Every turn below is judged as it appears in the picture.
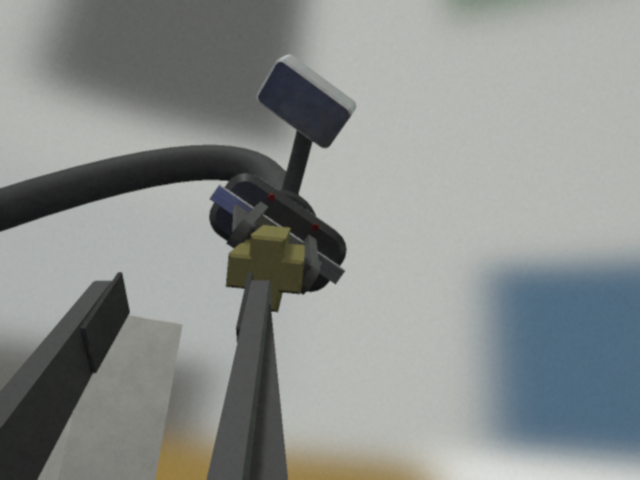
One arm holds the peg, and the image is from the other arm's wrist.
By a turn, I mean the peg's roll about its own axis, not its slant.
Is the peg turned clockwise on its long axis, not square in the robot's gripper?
no
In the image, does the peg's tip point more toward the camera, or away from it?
toward
